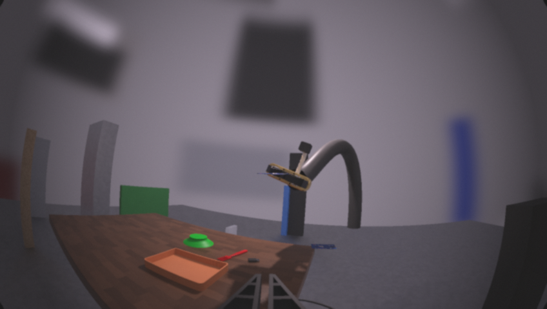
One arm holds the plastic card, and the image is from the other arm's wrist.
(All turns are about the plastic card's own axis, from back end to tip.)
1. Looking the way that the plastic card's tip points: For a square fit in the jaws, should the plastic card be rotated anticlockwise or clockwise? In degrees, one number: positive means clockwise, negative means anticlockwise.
-20.3
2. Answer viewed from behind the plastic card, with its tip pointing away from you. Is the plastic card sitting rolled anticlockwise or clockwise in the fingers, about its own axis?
clockwise
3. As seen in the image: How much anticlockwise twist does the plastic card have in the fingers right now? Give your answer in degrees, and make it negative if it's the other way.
20.3
